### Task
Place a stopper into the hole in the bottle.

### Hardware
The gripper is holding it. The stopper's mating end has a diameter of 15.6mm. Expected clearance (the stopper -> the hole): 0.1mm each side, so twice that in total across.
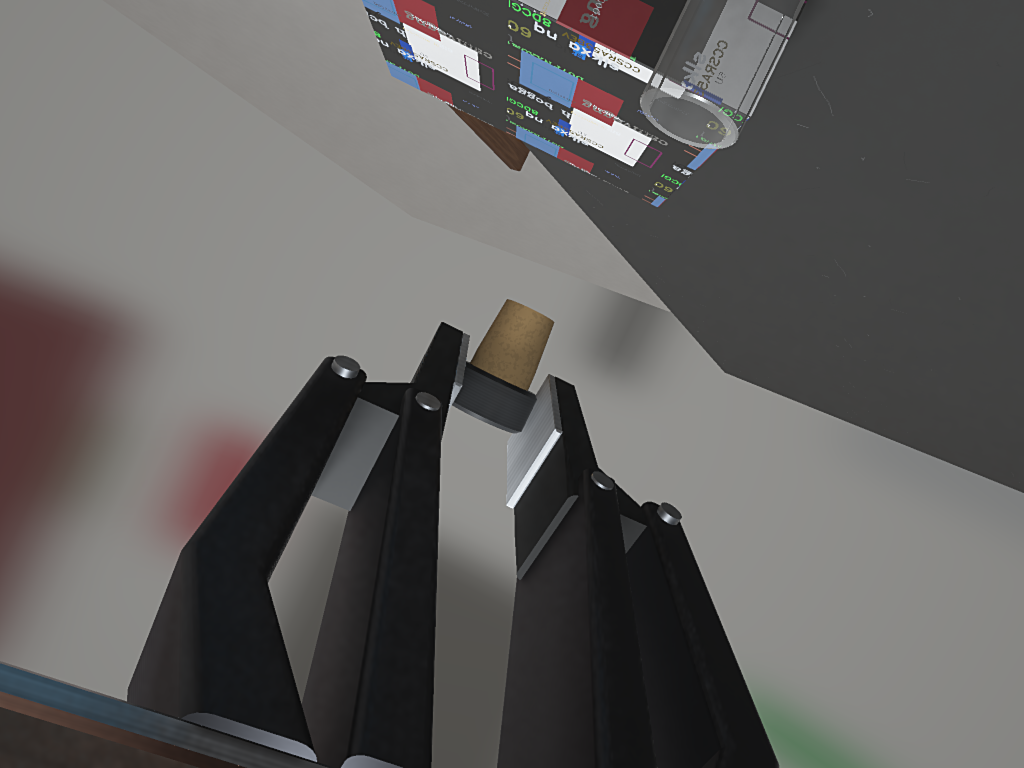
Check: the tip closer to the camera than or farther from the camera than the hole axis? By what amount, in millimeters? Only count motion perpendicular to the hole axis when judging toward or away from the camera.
farther, 33.0 mm
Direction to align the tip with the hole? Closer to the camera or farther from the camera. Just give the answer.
closer
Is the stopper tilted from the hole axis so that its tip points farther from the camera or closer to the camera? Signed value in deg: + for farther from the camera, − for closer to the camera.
0.0
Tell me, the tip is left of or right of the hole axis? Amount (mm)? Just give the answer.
left, 12.7 mm
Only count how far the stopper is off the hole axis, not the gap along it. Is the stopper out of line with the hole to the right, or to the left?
left
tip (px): [530, 310]
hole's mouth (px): [687, 121]
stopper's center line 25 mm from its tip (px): [486, 402]
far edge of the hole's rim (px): [677, 136]
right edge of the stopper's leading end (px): [554, 322]
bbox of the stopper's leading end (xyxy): [506, 299, 554, 322]
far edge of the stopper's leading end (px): [530, 313]
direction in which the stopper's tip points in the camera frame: [0.43, -0.90, -0.03]
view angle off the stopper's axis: 85.1 degrees
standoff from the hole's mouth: 42.9 mm
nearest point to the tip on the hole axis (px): [589, 323]
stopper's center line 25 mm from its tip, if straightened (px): [486, 402]
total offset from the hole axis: 35.3 mm
